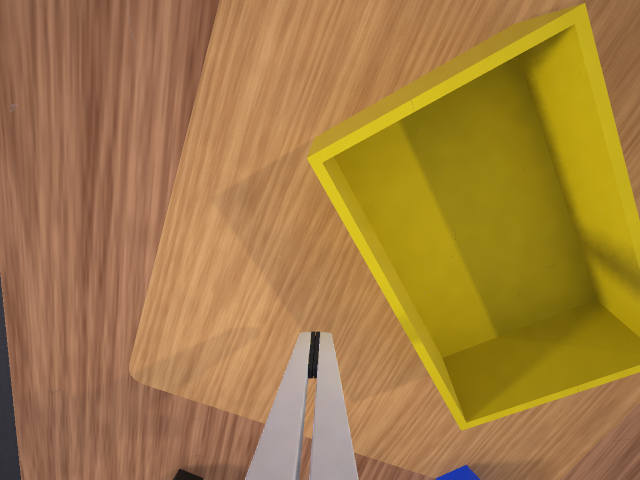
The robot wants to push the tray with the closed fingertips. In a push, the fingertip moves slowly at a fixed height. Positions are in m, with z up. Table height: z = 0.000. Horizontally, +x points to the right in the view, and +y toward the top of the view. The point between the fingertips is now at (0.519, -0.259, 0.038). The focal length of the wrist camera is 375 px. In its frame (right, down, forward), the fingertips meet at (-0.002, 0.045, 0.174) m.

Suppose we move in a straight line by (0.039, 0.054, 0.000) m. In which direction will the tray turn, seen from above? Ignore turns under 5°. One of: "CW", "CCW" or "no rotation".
CW

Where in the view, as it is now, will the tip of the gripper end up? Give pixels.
(411, 230)
